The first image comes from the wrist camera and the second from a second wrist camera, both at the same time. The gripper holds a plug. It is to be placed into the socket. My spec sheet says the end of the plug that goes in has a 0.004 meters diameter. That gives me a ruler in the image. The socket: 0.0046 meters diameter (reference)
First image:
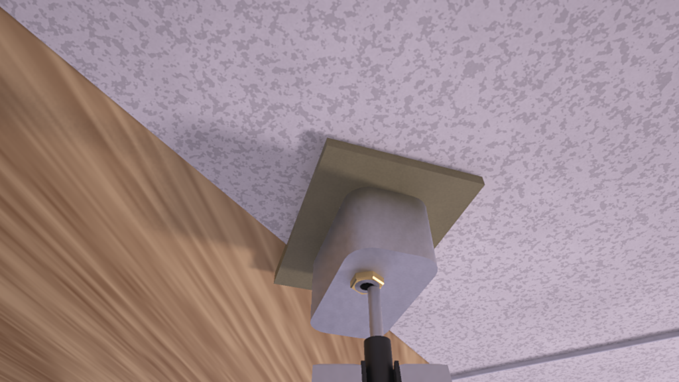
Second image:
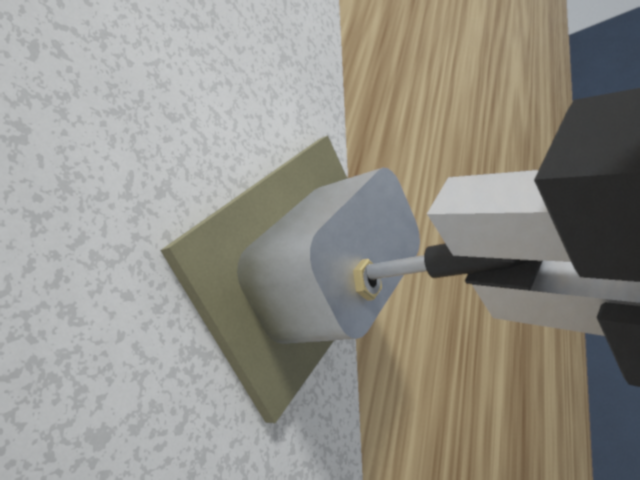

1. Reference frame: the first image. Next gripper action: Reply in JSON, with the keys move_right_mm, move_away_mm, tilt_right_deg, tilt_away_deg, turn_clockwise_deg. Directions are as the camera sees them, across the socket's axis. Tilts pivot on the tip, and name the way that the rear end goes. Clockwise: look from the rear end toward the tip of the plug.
{"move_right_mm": -2.0, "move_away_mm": -0.7, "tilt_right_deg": 0, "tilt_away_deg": 0, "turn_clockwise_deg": 0}
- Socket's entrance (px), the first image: (367, 286)
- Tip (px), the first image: (373, 287)
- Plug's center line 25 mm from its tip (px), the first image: (378, 366)
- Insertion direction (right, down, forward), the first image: [0.00, -0.71, 0.70]
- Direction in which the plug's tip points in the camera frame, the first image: [0.00, -0.71, 0.71]
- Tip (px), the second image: (369, 272)
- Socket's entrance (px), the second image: (372, 279)
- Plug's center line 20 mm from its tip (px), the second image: (439, 260)
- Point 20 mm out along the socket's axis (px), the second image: (442, 268)
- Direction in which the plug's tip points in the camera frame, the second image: [-0.77, 0.17, 0.62]
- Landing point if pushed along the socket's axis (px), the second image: (368, 272)
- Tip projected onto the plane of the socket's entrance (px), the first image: (373, 287)
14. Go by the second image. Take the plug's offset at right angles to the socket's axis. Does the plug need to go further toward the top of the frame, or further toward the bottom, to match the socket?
Further toward the bottom
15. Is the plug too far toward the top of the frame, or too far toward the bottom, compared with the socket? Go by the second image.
Too far toward the top
